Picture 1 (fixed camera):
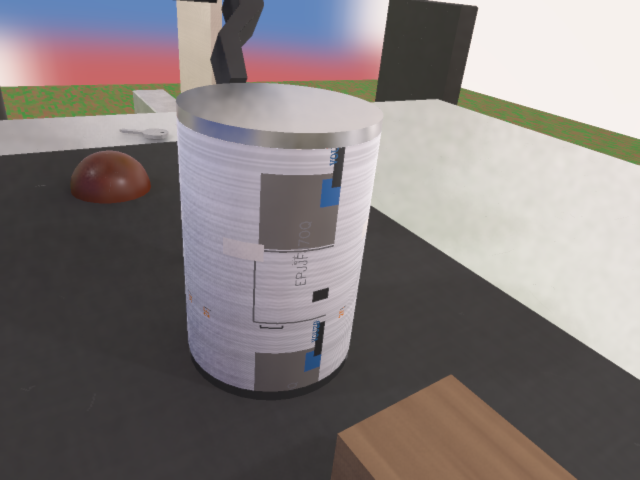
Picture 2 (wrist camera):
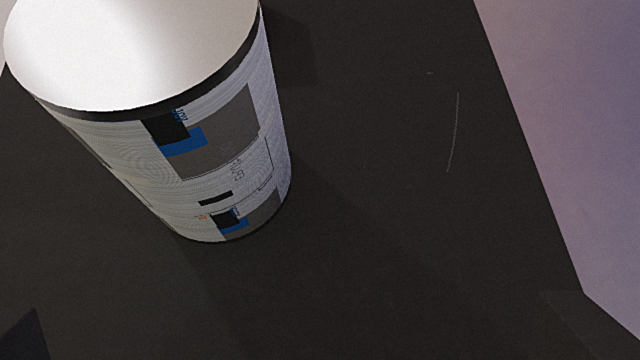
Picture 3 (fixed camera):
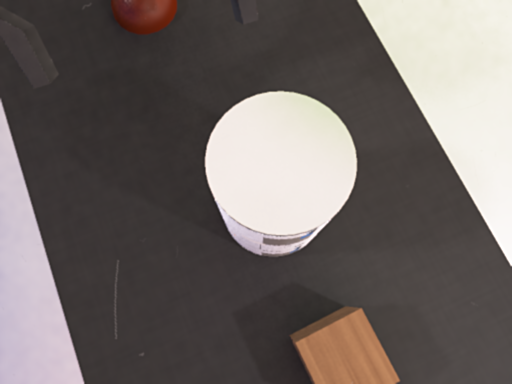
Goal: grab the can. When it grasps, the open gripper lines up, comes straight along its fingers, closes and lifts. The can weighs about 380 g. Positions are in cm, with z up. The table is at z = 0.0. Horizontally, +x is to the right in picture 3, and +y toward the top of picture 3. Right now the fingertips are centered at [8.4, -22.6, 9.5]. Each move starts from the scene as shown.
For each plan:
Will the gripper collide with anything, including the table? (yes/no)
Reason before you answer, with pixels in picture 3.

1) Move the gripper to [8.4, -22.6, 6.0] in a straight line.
Path of the gripper's tip: [148, 49] to [162, 81]
Height above the table: 9.5 cm to 6.0 cm
Nothing is in the way.
Answer: no

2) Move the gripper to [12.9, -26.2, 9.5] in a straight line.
Path of the gripper's tip: [148, 49] to [226, 107]
Height above the table: 9.5 cm to 9.5 cm
Nothing is in the way.
Answer: no
